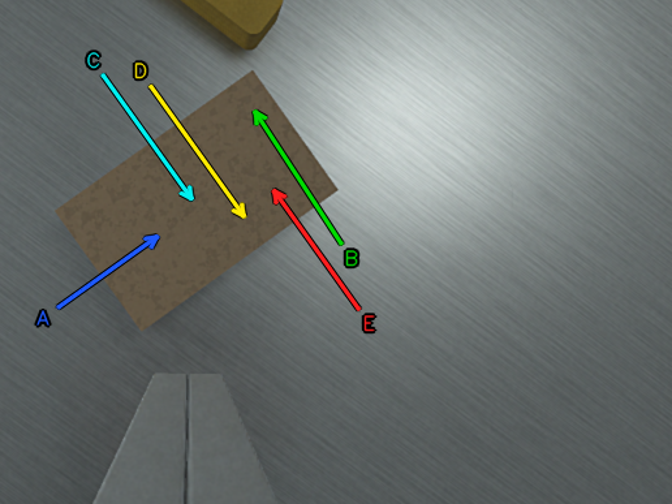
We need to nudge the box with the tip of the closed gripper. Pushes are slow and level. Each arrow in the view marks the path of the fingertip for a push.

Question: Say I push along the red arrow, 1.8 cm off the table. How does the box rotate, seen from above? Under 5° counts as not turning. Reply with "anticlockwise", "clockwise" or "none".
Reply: anticlockwise
